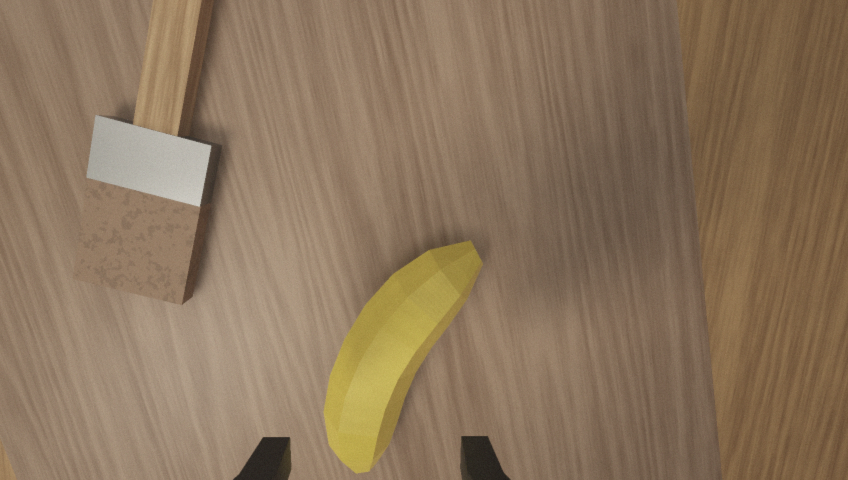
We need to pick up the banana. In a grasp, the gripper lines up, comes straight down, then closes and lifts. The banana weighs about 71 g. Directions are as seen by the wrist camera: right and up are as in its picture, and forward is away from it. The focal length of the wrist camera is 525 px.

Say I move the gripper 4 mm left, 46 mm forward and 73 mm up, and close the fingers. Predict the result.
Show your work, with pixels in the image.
Open fingertips: (308, 243) and (444, 244)
Their height above the table: 10 mm
Way in: a finger hits the banana at (446, 263).
Answer: A finger hits the banana on the way in.
